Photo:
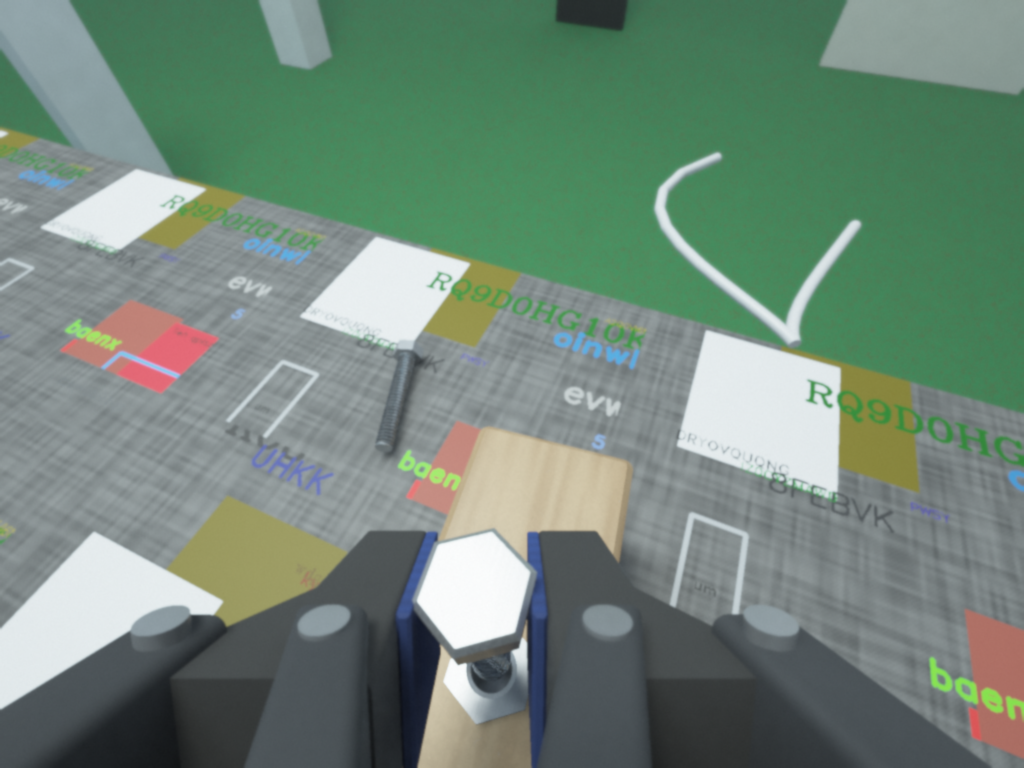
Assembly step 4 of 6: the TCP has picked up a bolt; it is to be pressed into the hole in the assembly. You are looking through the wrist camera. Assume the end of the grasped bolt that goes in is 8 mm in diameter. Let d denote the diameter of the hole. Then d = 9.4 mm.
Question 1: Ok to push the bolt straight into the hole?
Yes. It's lined up and straight, so slide it straight in.

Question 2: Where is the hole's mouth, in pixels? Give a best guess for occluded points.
(491, 668)

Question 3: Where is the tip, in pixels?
(491, 659)

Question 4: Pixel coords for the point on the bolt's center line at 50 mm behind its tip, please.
(477, 600)

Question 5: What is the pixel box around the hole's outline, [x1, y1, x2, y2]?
[470, 644, 512, 693]

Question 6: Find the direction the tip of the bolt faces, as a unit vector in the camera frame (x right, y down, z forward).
[0.00, 0.60, 0.80]

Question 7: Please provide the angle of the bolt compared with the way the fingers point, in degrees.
46 degrees

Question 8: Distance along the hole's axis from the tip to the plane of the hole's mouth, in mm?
Can't tell exactly from nearly end-on: roughly 3 to 17 mm. A look from the side would settle it.

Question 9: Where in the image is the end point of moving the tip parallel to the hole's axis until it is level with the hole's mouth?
(493, 665)
